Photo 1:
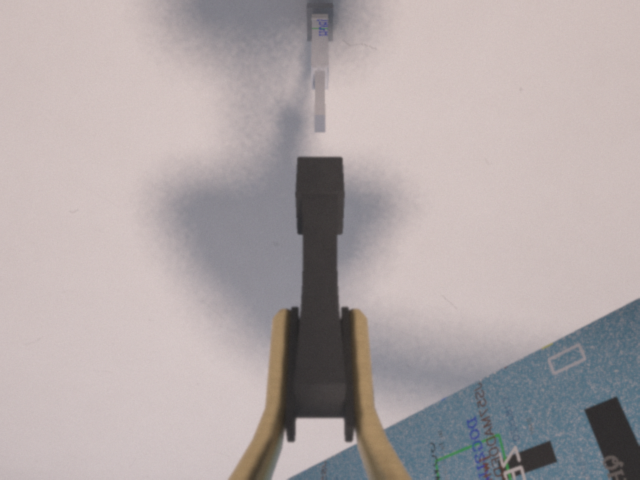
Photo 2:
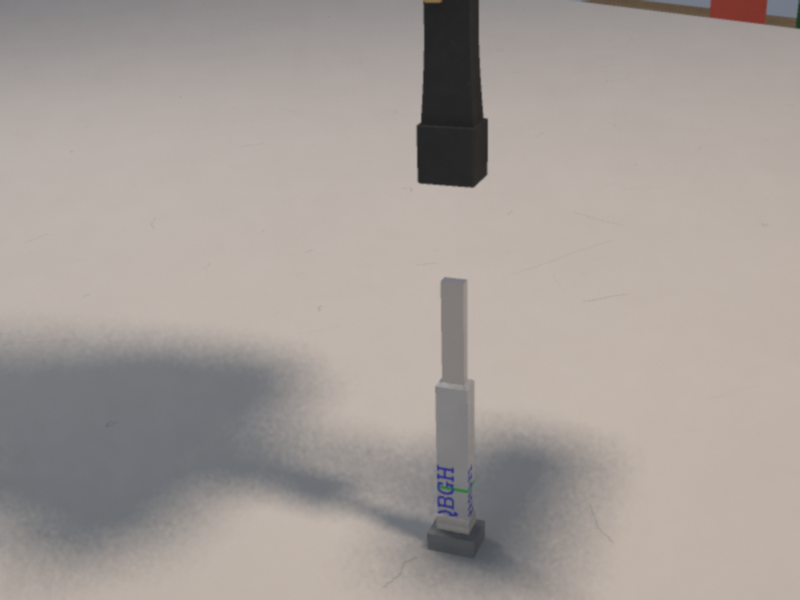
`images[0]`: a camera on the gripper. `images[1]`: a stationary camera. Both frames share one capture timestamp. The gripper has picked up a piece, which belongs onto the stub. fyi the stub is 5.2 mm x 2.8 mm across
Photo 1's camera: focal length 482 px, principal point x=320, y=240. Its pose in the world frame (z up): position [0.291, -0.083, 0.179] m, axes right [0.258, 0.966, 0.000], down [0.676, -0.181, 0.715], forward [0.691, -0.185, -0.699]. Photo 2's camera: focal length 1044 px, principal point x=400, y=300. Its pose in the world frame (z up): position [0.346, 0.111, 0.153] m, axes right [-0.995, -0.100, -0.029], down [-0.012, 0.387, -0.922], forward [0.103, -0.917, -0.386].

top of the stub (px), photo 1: x=320, y=123
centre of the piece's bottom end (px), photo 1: x=320, y=178
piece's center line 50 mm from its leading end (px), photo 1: x=320, y=378
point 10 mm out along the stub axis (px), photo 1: x=320, y=145
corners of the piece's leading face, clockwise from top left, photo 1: x=296, y=155, x=343, y=155, x=341, y=199, x=298, y=199
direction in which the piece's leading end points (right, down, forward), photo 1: [0.00, -0.71, 0.70]
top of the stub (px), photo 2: x=453, y=280
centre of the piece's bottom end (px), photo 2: x=452, y=179
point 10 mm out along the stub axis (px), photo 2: x=453, y=237
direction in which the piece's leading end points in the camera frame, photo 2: [0.03, 0.92, 0.39]
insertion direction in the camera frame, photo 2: [0.03, 0.92, 0.39]
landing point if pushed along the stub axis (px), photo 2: x=453, y=280
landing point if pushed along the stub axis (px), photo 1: x=320, y=123
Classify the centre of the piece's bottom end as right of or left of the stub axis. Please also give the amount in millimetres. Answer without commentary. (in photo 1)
0.0 mm
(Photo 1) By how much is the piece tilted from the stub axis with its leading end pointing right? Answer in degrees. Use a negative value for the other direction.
0
